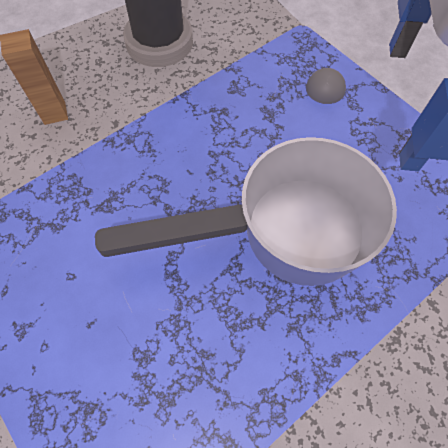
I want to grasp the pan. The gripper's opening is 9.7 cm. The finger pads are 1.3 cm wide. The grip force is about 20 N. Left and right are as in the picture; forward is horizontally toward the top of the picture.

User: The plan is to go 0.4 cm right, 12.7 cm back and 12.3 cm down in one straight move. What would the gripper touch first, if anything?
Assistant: The pan
